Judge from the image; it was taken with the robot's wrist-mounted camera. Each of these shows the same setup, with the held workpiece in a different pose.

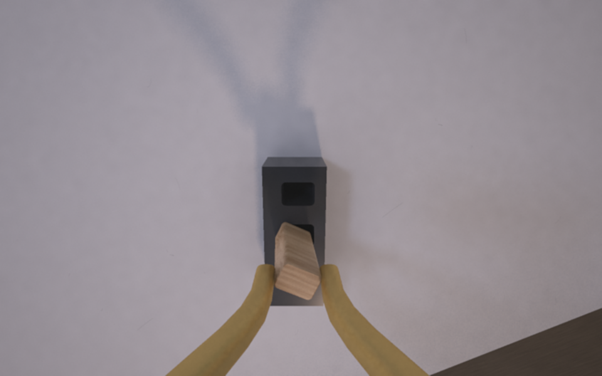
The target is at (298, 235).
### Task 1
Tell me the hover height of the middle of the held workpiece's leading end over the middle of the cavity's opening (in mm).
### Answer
1

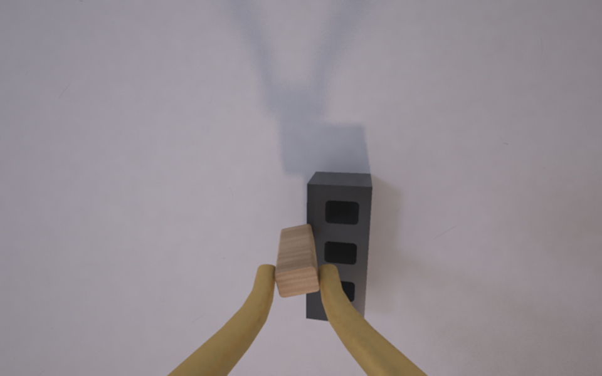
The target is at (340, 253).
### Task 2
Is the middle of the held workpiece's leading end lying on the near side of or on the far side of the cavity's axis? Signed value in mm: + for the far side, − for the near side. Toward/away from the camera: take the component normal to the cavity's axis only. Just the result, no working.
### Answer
-3
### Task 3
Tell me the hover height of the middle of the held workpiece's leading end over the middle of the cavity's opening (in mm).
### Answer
4

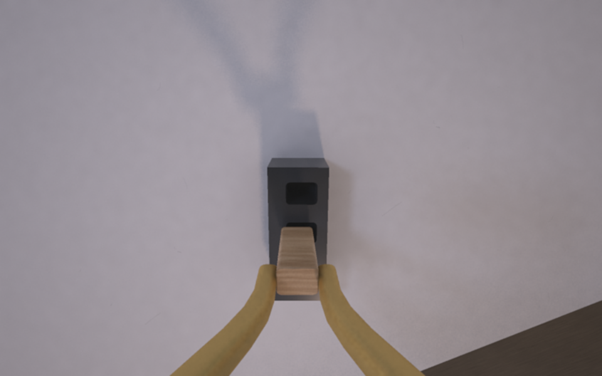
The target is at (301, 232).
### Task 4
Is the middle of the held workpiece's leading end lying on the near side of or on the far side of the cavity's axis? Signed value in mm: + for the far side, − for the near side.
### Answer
-1
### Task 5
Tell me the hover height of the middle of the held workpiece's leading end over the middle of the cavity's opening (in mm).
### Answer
9

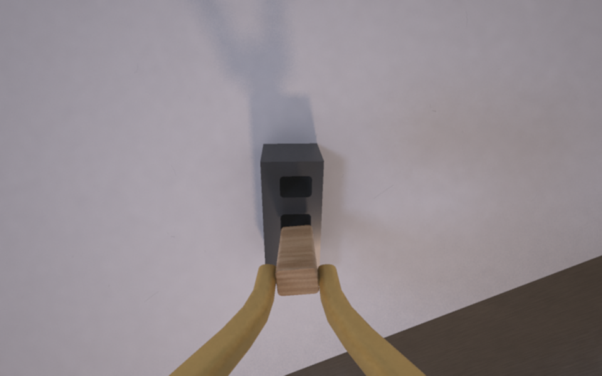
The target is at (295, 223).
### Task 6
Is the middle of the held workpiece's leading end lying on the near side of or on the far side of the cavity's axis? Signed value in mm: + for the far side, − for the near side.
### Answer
0
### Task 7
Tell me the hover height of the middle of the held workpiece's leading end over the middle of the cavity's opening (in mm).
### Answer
12

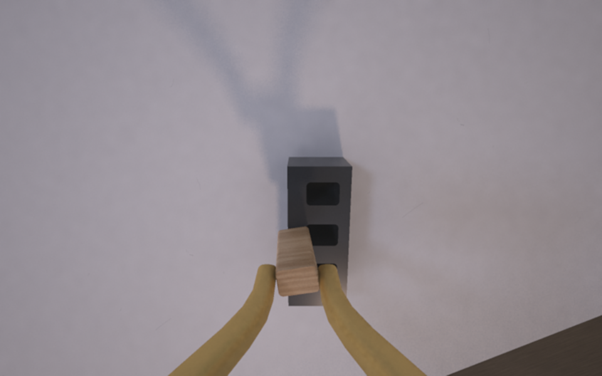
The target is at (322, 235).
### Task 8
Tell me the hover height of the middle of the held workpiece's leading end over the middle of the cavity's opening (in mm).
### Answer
1

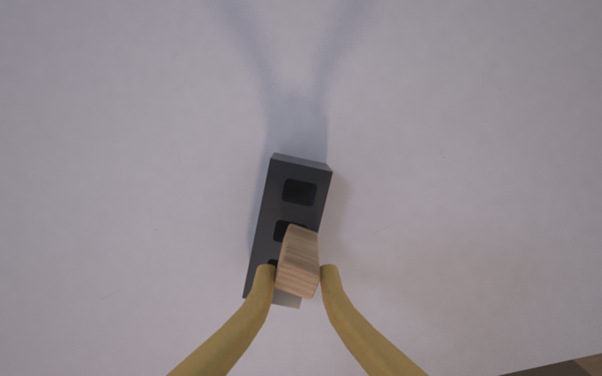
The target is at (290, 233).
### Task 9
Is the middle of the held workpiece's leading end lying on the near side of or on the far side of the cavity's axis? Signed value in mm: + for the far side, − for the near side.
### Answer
2
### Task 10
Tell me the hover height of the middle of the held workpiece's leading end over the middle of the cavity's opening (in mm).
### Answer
2

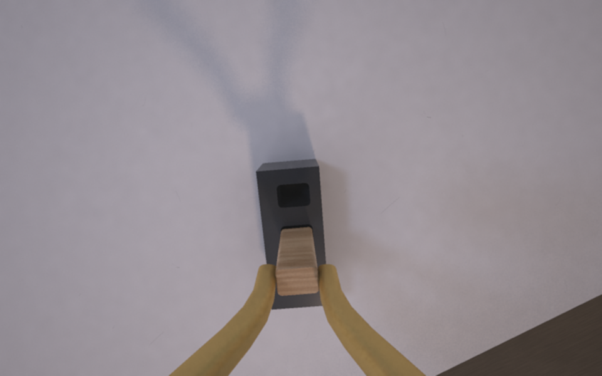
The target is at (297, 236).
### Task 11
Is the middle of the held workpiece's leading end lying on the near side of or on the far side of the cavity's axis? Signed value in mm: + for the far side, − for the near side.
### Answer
0
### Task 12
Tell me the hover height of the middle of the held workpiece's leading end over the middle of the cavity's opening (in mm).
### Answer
4

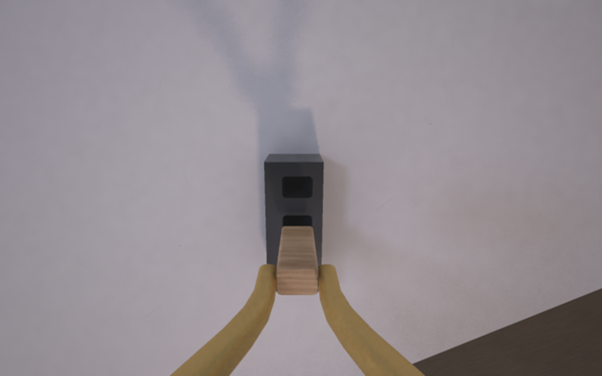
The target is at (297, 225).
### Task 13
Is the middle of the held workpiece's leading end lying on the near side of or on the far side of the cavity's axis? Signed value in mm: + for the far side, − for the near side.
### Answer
0
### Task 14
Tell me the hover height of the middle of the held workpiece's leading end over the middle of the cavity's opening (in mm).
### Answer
16
